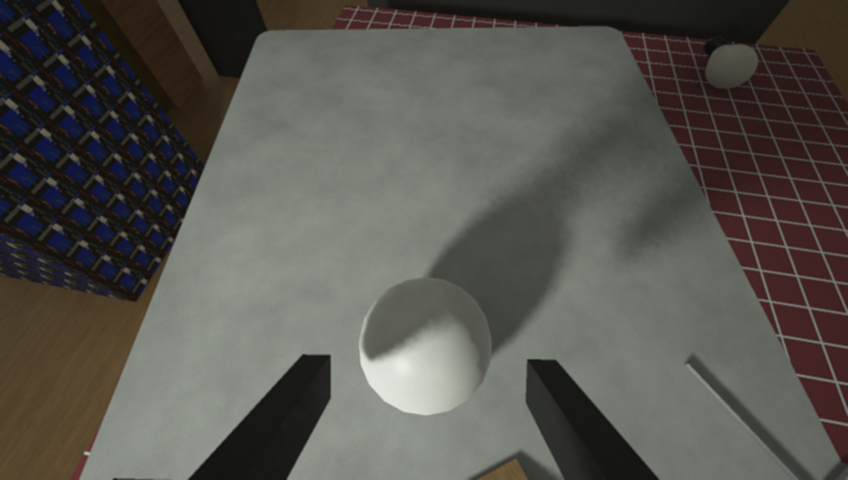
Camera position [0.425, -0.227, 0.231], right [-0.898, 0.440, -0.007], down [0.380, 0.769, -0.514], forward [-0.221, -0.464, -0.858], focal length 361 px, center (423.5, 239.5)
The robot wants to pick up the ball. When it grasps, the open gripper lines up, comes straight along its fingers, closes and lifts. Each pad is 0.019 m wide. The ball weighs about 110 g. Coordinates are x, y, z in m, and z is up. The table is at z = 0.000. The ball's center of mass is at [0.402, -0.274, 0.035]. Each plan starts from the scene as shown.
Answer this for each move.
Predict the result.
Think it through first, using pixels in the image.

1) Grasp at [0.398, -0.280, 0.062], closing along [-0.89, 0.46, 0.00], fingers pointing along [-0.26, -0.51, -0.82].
Open fingertips: [342, 311] and [513, 314]
Their height above the table: 0.062 m
Way in: clear.
The fingers overlap it by 0.015 m from their tips.
They meet a corner or a slope.
That's too steep for friction to hold.
Answer: It slips out of the fingers as they lift.

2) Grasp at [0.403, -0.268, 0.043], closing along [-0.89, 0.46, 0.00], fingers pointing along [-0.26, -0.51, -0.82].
Open fingertips: [347, 349] and [509, 352]
Their height above the table: 0.043 m
Way in: clear.
The fingers overlap it by 0.025 m from their tips.
Width at the pads: 0.065 m
Once gripped, the pads press on it about 15° from head-on.
Weight: about 110 g
Center of mass: [425, 342]
The pads can hold that.
Answer: It's held firmly, and lifts cleanly.
